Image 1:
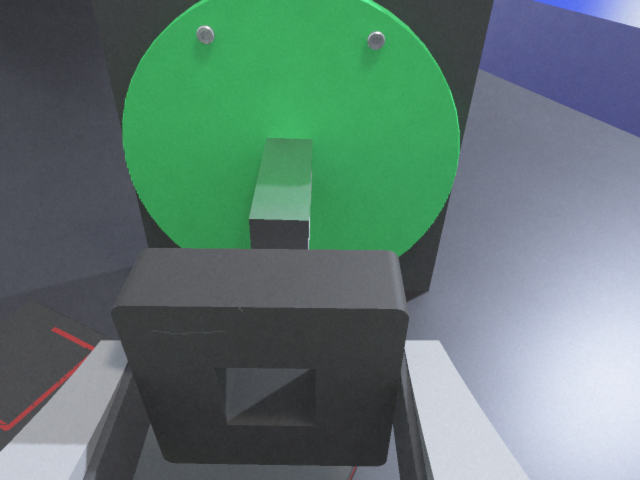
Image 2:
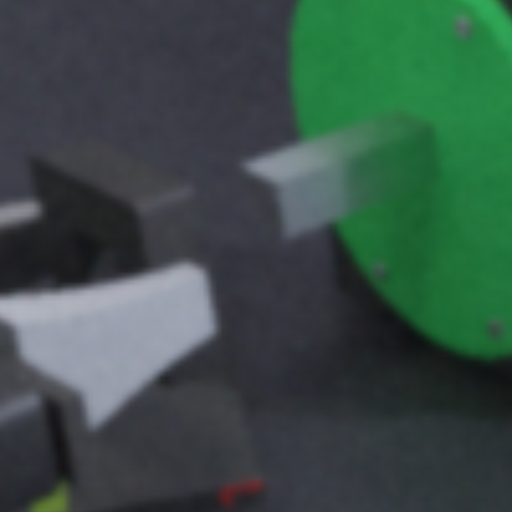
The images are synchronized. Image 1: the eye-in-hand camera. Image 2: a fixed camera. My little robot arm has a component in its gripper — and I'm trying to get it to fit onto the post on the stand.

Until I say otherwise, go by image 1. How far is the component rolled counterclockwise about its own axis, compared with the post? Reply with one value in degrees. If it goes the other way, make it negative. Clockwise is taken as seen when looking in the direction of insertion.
+2

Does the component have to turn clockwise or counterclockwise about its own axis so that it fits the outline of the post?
clockwise

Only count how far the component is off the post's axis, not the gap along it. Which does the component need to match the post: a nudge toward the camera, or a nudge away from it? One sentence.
It needs a nudge toward the camera.

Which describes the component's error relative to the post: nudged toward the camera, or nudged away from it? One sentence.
It's nudged away from the camera.
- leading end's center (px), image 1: [275, 336]
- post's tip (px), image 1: [279, 243]
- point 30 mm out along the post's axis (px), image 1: [269, 330]
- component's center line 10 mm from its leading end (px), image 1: [270, 376]
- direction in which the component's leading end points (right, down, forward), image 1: [0.02, -0.60, 0.80]
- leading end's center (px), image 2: [156, 250]
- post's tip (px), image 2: [263, 202]
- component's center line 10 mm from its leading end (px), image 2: [118, 264]
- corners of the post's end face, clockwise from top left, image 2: [241, 165], [277, 183], [285, 238], [249, 220]
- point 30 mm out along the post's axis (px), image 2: [154, 243]
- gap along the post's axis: 30.5 mm
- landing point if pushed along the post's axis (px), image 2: [267, 208]
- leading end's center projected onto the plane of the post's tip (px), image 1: [284, 247]
